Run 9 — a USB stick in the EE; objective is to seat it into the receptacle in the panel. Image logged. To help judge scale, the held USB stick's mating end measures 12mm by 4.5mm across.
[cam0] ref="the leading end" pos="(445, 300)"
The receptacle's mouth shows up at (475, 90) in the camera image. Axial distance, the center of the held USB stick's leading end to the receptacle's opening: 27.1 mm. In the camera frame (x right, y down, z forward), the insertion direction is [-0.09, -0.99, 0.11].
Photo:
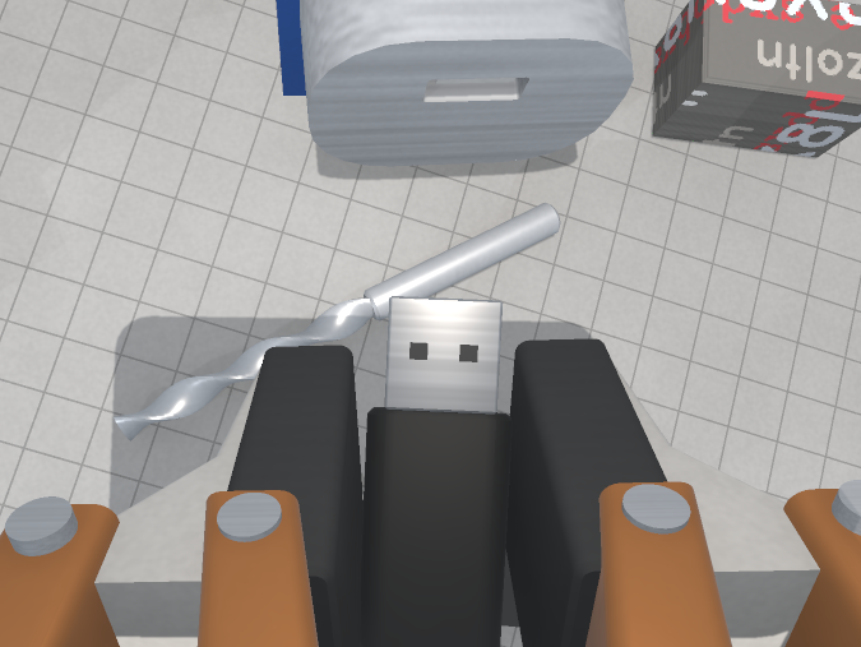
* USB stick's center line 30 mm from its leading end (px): (431, 573)
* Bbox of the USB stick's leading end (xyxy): [389, 295, 503, 304]
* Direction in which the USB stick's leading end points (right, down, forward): [0.05, -1.00, -0.05]
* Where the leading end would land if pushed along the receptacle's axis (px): (421, 65)
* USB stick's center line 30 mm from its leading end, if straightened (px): (473, 581)
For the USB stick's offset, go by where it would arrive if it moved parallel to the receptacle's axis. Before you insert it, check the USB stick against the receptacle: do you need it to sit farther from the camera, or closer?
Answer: Farther
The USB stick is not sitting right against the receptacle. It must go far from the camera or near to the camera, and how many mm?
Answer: Far from the camera, by 6.9 mm.
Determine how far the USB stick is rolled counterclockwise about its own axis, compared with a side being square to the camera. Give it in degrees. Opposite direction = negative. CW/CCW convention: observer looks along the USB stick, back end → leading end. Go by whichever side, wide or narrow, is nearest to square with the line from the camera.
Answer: -3
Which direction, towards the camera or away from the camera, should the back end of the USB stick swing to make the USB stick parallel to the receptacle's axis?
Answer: Towards
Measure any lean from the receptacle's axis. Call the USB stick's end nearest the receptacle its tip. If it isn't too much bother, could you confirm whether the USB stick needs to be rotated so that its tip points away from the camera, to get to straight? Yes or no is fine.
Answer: Yes
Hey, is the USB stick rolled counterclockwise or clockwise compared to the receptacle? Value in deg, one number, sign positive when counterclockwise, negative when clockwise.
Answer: +7
